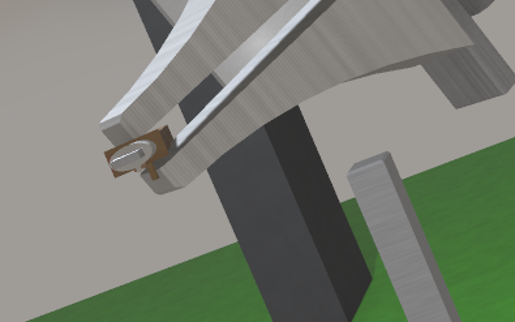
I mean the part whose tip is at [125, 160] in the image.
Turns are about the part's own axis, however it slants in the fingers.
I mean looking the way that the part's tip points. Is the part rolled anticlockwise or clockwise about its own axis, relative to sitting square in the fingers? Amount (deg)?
Anticlockwise, 16 degrees
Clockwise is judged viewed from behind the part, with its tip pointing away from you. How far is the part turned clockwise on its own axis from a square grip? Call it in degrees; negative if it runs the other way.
-16
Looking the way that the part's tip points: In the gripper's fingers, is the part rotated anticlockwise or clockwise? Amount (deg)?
Anticlockwise, 16 degrees
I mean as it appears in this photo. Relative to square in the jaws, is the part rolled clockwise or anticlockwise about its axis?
Clockwise
